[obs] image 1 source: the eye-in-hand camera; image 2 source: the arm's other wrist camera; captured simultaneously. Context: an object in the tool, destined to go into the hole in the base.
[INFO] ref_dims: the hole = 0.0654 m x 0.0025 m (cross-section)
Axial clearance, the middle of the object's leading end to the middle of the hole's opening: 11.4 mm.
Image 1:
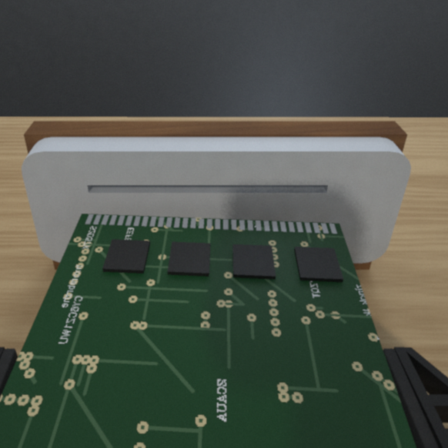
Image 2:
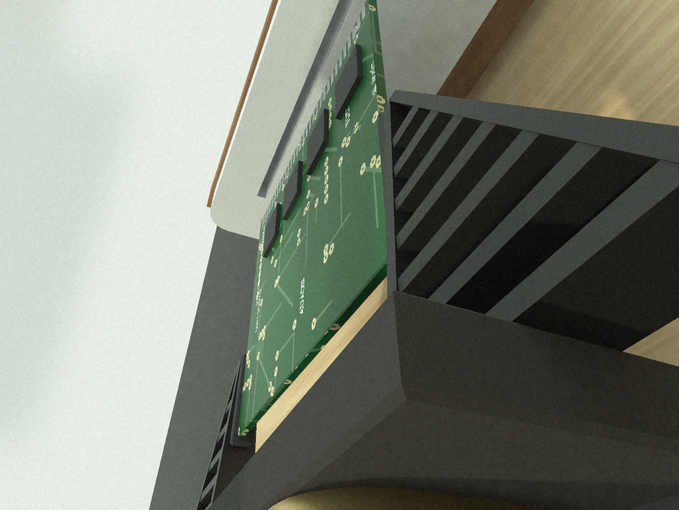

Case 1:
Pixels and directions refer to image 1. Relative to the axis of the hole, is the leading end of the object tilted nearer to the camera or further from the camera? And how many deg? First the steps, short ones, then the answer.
If it were straight, the object would be seen about 39° from end-on
It's seen about 41° from end-on
Its tail end leans 41 - 39 = 2° further from the camera, so its leading end points nearer to the camera
Answer: Nearer, 2°
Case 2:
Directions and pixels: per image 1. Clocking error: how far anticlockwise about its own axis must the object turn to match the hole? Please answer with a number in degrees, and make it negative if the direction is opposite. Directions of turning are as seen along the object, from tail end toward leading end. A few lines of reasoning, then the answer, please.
Across its leading end, its midline runs from [86, 215] to [334, 224]
Matched to the hole, that would run from [86, 215] to [334, 224]
So it's rolled about 0°
Answer: 0
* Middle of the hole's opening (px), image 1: [207, 189]
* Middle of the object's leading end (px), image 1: [208, 220]
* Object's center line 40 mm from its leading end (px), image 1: [200, 374]
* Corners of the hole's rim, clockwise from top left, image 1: [88, 185], [326, 185], [325, 192], [89, 192]
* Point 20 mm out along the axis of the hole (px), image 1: [209, 238]
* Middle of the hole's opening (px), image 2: [302, 101]
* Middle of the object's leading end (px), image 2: [306, 133]
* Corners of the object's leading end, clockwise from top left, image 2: [365, 2], [373, 5], [268, 220], [262, 218]
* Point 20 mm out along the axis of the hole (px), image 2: [298, 155]
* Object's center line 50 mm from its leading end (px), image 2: [297, 338]
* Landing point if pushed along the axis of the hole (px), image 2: [308, 103]
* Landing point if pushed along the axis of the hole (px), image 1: [207, 193]
